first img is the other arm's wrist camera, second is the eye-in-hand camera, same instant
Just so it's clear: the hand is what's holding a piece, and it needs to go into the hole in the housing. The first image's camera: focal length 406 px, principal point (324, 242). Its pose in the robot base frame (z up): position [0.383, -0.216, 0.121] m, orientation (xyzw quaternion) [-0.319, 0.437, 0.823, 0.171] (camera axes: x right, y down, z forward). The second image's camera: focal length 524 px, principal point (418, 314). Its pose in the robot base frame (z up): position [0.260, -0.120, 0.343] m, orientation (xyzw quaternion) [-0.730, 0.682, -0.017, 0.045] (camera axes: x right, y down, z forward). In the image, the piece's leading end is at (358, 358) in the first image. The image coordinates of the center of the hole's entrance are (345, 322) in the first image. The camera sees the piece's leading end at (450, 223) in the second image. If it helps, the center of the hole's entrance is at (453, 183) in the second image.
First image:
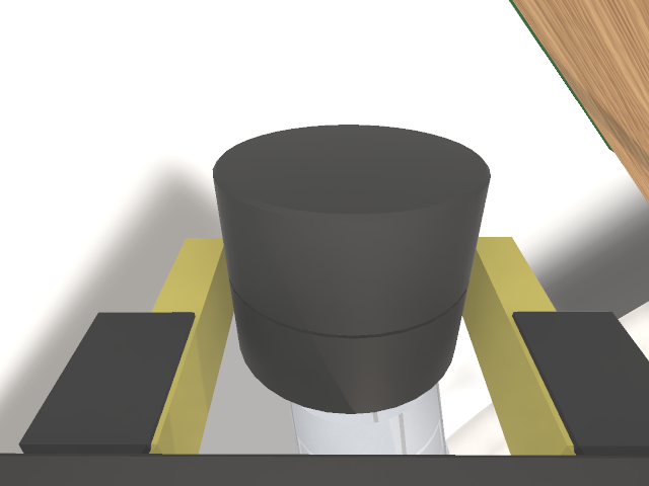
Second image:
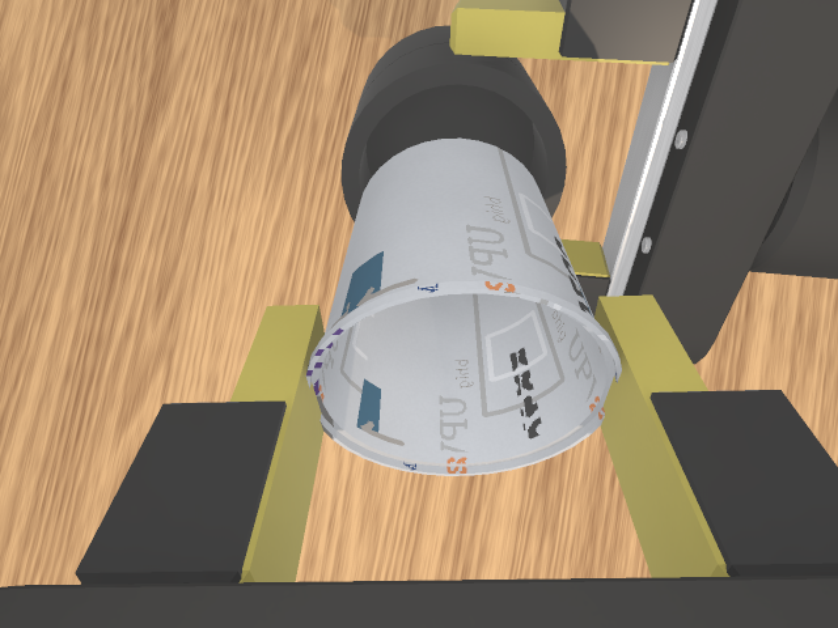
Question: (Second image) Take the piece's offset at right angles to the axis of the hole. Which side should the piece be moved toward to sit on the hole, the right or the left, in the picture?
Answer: right
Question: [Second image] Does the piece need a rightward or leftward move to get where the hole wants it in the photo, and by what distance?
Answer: Rightward, 2 mm
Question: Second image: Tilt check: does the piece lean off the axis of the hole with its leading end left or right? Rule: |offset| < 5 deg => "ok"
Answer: ok
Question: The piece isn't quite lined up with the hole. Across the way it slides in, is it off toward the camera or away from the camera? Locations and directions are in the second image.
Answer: away
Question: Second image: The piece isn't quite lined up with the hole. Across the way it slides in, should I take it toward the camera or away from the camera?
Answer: toward
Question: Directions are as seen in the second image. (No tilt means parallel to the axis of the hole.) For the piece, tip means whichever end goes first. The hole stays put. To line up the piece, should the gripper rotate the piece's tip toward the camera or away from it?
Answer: Rotate the tip 8° away from the camera.
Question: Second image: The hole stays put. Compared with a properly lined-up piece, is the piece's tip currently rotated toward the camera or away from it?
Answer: The tip is rotated 8° toward the camera.
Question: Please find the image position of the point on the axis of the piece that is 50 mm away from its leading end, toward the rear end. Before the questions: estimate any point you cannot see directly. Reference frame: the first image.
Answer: (370, 446)
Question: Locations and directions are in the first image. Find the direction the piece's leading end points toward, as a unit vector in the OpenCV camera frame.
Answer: [-0.15, -0.86, -0.49]
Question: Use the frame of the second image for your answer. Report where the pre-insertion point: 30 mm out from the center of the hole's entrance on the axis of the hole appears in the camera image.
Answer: (458, 231)
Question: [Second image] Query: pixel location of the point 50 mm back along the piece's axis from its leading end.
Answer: (458, 359)
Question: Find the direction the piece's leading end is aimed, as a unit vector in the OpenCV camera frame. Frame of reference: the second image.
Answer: [0.00, -0.72, 0.70]
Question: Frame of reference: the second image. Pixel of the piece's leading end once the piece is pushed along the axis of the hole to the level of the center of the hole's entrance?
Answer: (447, 197)
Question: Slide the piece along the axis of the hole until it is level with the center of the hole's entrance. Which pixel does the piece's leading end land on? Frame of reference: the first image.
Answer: (359, 320)
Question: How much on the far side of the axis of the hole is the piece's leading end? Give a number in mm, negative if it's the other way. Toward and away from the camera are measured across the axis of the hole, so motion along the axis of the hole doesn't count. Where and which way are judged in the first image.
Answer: 2
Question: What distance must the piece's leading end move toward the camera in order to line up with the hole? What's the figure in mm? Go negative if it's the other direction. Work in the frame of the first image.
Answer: 2
